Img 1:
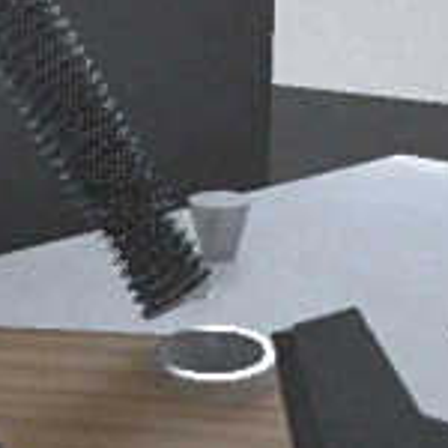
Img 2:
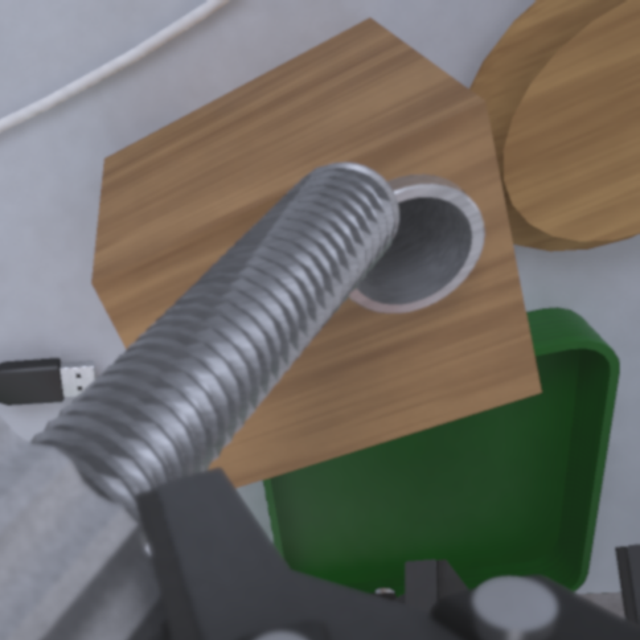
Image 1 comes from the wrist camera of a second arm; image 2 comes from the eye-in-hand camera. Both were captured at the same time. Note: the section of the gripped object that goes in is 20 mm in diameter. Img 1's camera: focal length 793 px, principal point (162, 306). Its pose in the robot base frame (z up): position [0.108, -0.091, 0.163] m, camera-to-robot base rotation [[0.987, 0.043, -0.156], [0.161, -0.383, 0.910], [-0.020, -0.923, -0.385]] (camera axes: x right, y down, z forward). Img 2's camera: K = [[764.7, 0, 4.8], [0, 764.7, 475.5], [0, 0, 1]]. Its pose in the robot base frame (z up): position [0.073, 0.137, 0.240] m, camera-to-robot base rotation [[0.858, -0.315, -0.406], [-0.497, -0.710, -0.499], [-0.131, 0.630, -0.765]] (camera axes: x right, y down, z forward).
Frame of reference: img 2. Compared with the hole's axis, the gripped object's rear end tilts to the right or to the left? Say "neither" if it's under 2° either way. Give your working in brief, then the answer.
Tip at (343, 214)
50 mm back along its center line: (208, 361)
If it were straight, that would be at (423, 356)
The difference has a component of 191.6 px to the left
At about 7.45 px/mm, that's 191.6 / 7.45 = 25.7 mm
Its rear end leans asin(25.7 / 50) = 31° that way, so its tip points to the right
Final answer: left
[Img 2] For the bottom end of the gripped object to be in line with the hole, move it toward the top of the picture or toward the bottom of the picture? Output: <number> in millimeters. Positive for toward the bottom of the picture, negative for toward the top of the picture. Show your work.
Tip at (343, 214), hole at (409, 253)
Gap along the axis ≈ 5.0 mm
Pushed straight in, it lands at (338, 204)
Its miss has a component of 46.7 px toward the top of the picture
Scale that way ≈ 5.46 px/mm
Offset = 46.7 / 5.46 = 8.6 mm
Final answer: +8.6
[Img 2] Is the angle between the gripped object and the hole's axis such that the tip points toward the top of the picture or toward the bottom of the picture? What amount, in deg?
up, 9°
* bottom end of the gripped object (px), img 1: (181, 299)
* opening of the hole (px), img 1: (214, 350)
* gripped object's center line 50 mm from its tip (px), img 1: (63, 101)
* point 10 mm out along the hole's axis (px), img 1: (214, 306)
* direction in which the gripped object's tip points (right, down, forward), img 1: [0.51, 0.85, 0.13]
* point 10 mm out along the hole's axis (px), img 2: (424, 275)
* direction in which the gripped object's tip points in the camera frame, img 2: [0.62, -0.60, 0.50]
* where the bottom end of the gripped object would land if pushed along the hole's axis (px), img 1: (181, 319)
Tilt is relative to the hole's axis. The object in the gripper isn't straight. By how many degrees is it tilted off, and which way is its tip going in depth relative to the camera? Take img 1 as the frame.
13°, tip toward the camera
